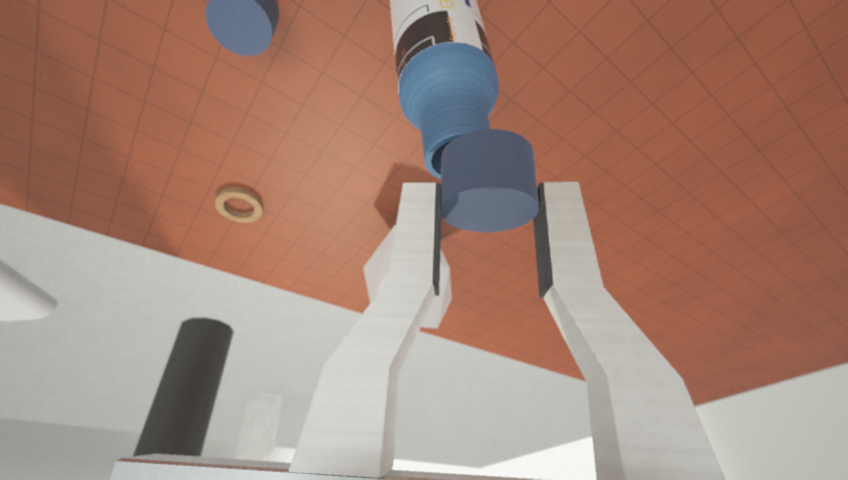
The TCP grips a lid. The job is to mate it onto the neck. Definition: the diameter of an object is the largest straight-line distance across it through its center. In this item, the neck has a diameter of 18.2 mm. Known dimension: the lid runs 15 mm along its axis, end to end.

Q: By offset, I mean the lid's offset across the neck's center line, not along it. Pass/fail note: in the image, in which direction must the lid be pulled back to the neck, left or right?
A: Left
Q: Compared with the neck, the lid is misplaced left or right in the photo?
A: Right
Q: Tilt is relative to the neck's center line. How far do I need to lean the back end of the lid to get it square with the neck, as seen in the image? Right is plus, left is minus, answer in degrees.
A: 8.9°
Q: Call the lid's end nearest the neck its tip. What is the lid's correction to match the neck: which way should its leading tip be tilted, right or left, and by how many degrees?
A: Left, 8.9 degrees
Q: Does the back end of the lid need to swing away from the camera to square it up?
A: No
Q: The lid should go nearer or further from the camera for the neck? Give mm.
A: Further, 2.5 mm.
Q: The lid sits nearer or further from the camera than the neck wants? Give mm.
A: Nearer, 2.5 mm.
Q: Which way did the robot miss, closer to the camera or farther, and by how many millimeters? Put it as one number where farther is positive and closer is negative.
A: -2.5 mm
